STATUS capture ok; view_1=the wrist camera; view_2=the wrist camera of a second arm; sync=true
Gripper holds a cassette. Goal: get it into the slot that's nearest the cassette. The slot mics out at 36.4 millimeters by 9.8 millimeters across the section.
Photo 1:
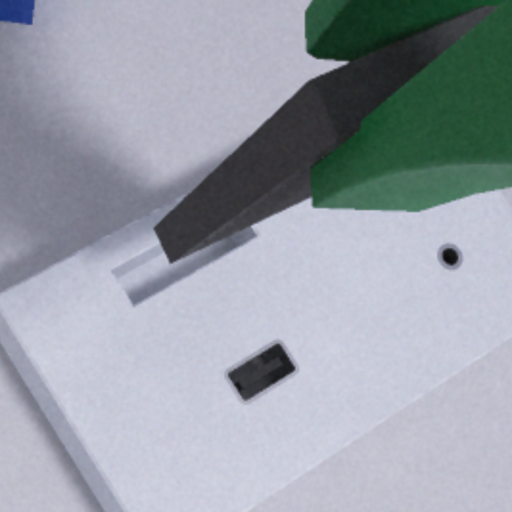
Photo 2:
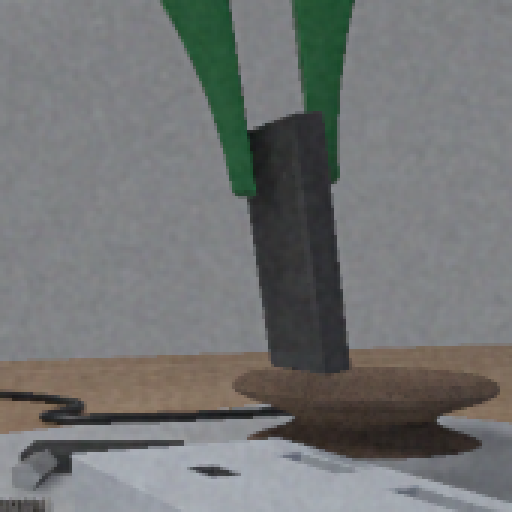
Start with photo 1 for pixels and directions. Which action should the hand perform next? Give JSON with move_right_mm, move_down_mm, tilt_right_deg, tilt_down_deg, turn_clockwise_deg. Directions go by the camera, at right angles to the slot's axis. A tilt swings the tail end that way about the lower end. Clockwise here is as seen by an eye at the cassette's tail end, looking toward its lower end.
{"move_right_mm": -2.0, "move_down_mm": -2.7, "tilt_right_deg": -4, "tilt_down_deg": -8, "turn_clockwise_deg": -4}
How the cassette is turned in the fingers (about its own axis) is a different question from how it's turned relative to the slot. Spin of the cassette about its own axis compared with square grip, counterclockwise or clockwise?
counterclockwise
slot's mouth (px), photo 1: (186, 251)
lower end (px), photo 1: (233, 213)
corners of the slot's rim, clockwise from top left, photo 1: (111, 269), (236, 200), (258, 234), (134, 304)
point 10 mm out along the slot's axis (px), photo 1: (199, 233)
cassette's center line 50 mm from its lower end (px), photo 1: (380, 101)
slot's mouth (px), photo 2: (318, 461)
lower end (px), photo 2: (309, 368)
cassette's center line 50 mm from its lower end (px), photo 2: (284, 172)
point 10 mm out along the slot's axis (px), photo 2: (318, 427)
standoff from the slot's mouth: 26.6 mm
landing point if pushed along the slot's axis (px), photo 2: (308, 462)
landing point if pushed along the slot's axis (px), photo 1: (194, 263)
